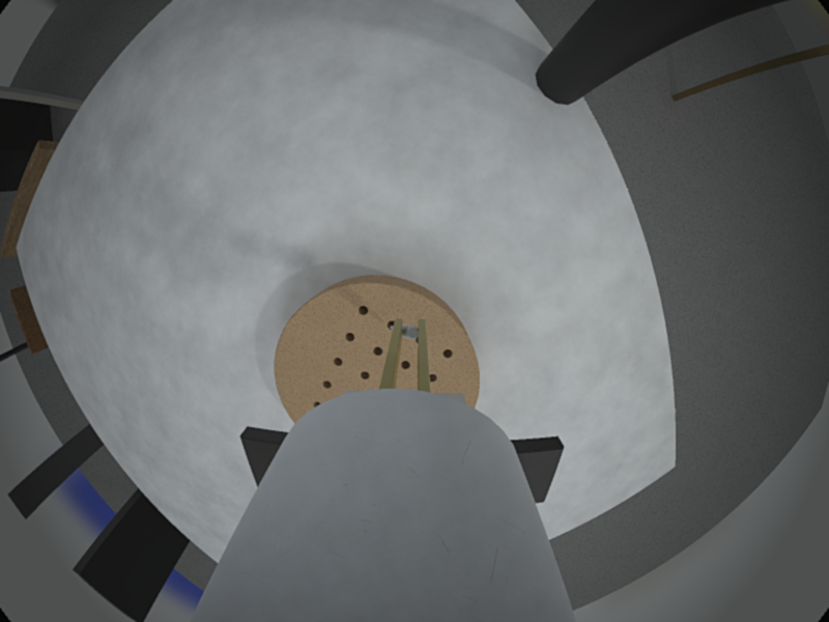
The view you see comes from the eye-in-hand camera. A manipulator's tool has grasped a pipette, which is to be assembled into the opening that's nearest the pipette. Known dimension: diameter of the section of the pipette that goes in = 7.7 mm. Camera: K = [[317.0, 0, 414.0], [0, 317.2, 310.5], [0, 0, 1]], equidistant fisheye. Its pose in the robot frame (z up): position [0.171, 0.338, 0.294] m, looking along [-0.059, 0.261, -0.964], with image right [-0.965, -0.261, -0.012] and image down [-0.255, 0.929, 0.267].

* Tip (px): (390, 327)
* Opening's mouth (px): (392, 325)
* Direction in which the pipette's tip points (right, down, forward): [-0.25, 0.01, 0.97]
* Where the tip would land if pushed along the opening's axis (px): (391, 324)
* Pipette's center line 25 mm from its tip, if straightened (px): (388, 337)
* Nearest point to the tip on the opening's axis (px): (391, 328)
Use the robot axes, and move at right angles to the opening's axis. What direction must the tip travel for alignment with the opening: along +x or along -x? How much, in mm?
0.5 mm -x
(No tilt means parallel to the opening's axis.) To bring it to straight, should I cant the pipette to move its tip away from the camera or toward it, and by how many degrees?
Tip toward the camera, 19°
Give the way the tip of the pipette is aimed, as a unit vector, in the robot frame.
[0.19, 0.33, -0.93]
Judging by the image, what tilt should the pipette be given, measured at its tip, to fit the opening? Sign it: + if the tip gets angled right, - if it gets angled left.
11°
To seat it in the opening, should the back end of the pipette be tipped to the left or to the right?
left
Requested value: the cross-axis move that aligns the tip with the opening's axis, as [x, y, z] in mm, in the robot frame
[-0.5, 0.4, 0.0]
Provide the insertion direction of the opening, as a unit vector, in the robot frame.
[0.00, 0.00, -1.00]
